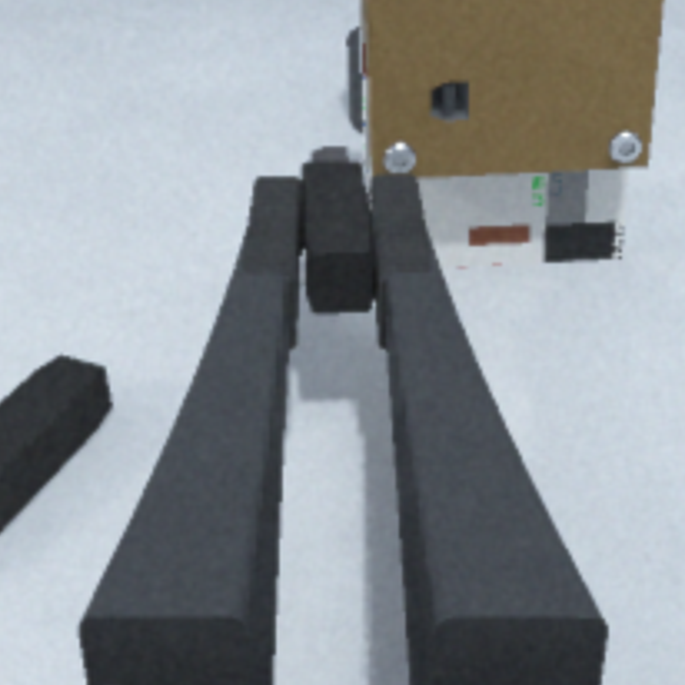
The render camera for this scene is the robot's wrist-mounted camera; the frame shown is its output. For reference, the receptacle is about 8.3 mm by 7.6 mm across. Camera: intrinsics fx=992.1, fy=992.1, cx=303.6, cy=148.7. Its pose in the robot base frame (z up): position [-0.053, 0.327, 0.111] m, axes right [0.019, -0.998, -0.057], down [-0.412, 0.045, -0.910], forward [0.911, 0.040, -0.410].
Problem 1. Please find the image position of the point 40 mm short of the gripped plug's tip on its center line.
[339, 265]
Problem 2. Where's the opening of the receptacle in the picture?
[449, 101]
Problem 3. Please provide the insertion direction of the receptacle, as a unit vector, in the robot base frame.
[1.00, 0.01, 0.00]
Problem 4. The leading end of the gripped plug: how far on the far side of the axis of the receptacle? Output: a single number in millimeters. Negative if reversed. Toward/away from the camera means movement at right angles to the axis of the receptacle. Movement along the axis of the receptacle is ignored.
7.5
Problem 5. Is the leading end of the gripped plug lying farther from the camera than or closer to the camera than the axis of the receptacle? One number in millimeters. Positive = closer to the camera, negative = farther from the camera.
-7.5
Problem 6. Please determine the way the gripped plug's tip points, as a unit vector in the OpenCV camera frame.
[-0.02, -0.41, 0.91]
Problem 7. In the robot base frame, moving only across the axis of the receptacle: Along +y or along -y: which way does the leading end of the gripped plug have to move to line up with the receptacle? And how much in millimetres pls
-y, 24.7 mm
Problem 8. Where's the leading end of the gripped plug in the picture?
[328, 163]
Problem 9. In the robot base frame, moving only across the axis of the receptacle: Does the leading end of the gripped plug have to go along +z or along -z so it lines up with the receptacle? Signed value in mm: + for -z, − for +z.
-11.2
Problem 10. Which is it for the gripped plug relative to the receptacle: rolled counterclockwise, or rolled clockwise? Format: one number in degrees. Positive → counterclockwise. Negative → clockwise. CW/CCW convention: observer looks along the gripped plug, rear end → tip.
-2
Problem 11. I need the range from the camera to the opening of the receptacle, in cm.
20.0 cm
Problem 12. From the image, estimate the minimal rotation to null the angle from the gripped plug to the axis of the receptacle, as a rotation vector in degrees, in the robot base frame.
[0, 0, -2]
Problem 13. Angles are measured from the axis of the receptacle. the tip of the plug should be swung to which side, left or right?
right
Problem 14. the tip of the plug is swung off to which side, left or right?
left
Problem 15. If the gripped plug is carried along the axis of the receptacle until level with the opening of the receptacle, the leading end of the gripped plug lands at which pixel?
[328, 158]
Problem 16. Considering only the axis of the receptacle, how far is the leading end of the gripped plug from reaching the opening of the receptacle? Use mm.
2.3 mm
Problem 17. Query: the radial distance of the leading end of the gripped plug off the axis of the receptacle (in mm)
27.1 mm
